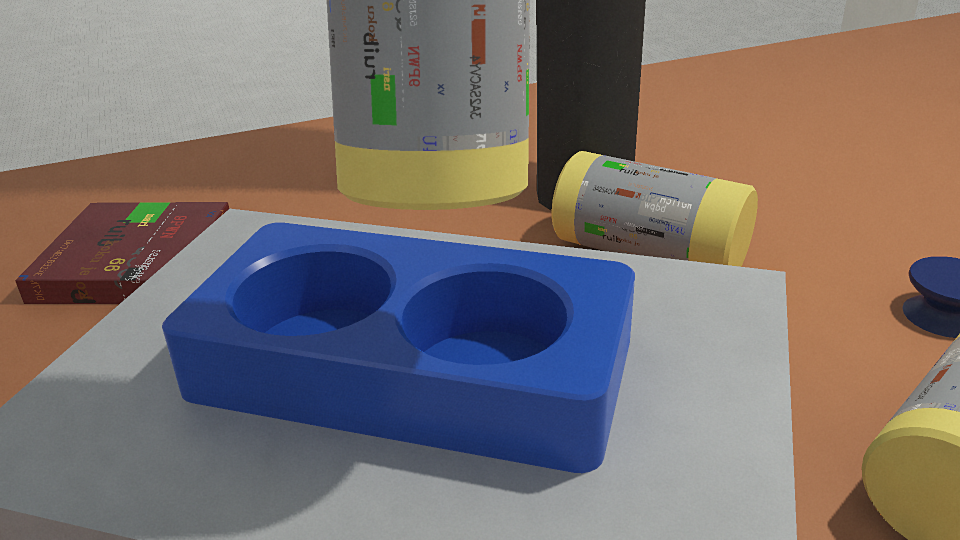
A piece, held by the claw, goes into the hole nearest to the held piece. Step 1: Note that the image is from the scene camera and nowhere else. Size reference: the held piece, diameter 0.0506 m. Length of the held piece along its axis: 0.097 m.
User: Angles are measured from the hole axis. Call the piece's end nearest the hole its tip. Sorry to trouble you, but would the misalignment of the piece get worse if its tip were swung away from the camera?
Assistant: No

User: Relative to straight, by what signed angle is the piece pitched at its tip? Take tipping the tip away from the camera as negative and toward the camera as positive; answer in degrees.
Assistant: +15°

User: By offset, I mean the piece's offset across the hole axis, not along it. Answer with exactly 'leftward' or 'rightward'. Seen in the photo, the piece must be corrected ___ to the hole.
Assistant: rightward

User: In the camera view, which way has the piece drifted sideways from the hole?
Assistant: To the left

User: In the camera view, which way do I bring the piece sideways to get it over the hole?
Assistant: To the right

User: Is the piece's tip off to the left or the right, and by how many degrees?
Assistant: The left, 2°

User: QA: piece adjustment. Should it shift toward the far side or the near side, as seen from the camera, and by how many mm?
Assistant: Far side, 13.2 mm

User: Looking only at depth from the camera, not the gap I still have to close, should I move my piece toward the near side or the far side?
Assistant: Toward the far side.

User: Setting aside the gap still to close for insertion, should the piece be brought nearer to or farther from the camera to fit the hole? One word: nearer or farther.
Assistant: farther
